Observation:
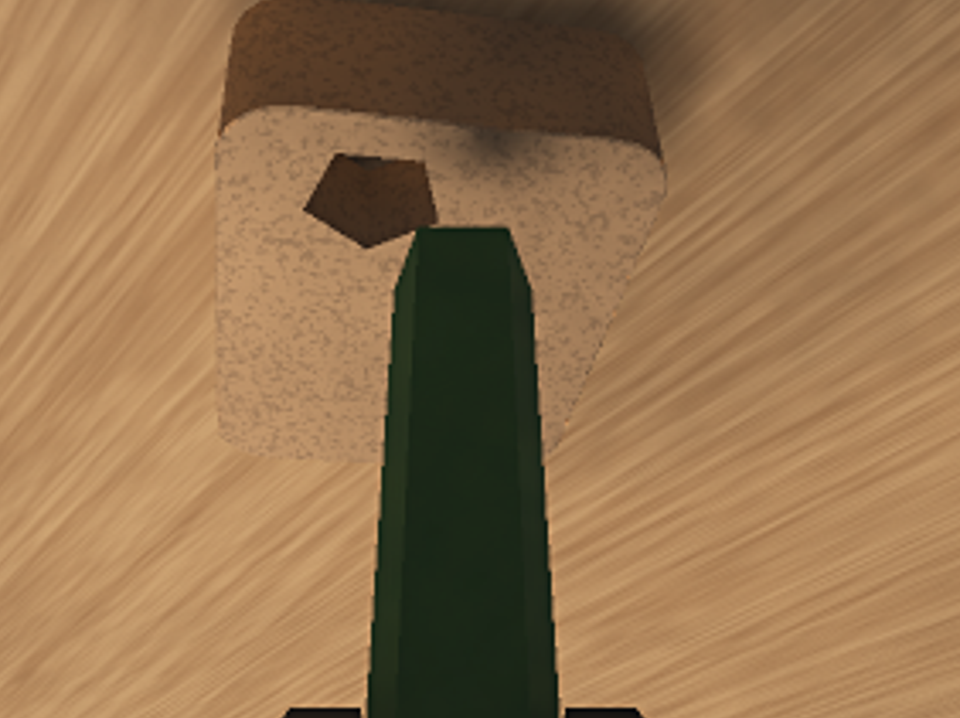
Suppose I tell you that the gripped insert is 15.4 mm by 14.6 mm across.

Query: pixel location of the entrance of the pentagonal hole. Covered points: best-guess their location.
[373, 200]
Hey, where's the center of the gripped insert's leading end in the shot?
[462, 267]
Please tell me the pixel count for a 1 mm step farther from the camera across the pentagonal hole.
5.7
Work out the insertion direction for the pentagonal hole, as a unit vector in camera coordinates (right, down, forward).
[-0.04, -0.79, 0.61]
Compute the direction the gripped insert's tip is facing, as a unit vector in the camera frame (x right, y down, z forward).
[0.00, -0.70, 0.72]
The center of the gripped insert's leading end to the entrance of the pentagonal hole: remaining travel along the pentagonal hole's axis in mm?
17.1 mm
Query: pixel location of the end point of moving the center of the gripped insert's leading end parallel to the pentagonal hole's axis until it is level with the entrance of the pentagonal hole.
[457, 159]
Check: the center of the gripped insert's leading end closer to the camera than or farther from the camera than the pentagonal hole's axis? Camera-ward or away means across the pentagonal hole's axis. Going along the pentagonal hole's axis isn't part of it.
Closer
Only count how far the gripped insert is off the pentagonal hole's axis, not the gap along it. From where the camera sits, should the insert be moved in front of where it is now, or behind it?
behind
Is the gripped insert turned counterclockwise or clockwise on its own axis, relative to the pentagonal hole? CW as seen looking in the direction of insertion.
Counterclockwise
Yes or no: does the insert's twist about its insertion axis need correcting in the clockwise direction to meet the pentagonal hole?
Yes
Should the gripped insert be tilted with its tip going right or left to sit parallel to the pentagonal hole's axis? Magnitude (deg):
2° left
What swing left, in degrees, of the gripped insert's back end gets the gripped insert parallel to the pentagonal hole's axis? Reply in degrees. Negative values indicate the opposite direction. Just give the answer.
-2
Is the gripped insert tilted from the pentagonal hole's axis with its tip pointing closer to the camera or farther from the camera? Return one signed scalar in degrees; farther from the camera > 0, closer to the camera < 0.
8
